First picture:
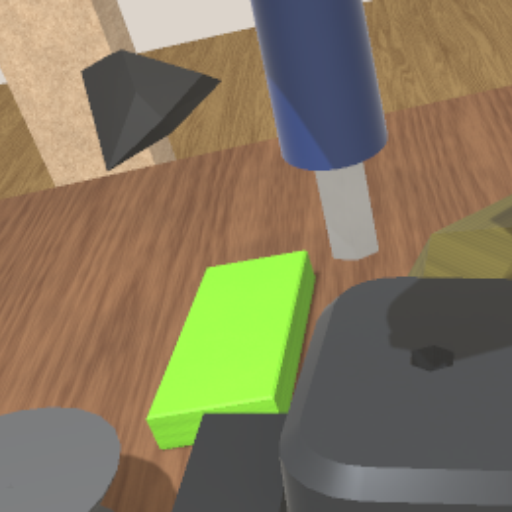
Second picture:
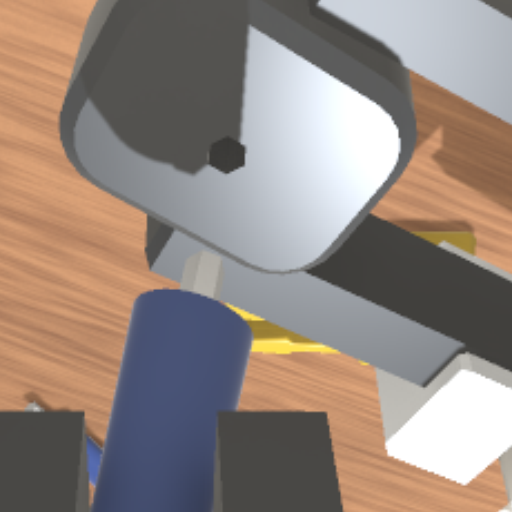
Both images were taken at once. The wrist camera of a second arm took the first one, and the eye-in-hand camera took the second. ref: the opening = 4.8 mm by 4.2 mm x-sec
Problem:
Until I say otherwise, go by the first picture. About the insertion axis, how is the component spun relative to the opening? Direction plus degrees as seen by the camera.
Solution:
CCW 10°

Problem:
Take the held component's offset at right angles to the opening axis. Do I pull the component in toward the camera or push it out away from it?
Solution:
Push it out away from the camera, 1.1 mm.

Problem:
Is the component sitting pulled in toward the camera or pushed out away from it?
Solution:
Pulled in toward the camera, 1.1 mm.

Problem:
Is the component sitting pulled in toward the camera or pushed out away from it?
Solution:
Pulled in toward the camera, 1.1 mm.

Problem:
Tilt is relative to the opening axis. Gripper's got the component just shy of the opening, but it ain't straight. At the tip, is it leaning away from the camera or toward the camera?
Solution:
Toward

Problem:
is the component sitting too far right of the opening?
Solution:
no

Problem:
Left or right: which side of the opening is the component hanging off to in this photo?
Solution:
left

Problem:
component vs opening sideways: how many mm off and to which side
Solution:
6.5 mm, left

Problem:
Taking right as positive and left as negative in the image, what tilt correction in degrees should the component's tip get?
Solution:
-7°
